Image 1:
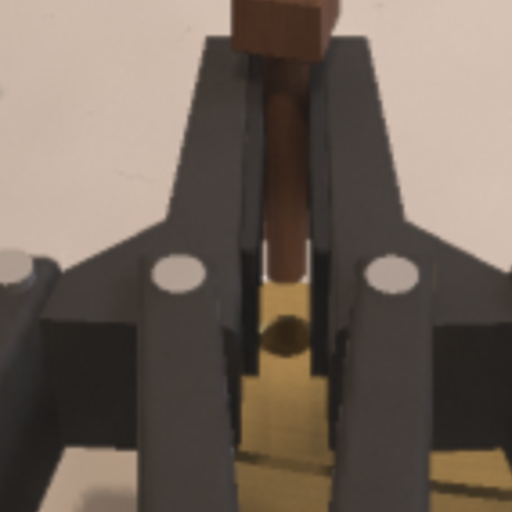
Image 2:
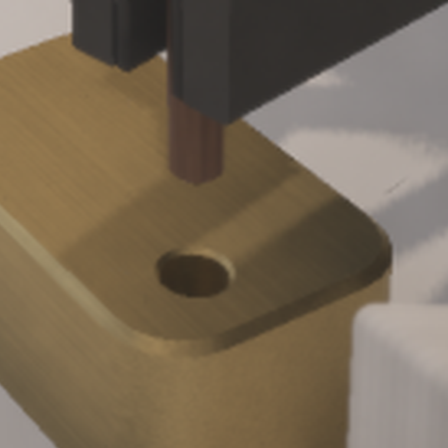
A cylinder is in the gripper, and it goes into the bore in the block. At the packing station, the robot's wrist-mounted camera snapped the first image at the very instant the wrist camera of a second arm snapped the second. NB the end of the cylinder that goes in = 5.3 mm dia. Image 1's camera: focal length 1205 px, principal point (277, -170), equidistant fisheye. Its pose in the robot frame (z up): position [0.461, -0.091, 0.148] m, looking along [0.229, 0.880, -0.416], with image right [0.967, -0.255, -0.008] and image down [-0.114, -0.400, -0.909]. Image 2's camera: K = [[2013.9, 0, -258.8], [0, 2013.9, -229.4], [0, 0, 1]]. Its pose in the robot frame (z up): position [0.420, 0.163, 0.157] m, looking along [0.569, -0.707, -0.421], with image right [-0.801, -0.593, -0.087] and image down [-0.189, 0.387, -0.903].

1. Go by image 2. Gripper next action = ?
It's lined up and straight, so guide it straight in.
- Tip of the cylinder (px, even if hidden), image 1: (285, 274)
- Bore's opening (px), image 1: (286, 336)
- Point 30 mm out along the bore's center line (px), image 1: (285, 170)
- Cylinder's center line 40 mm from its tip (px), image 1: (287, 16)
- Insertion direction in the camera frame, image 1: [0.01, 0.91, 0.42]
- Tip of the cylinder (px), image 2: (196, 172)
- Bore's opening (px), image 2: (194, 271)
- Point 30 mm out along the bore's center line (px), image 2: (197, 15)
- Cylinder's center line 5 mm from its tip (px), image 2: (196, 129)
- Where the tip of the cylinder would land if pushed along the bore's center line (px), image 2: (195, 272)
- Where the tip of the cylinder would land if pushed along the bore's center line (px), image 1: (285, 336)
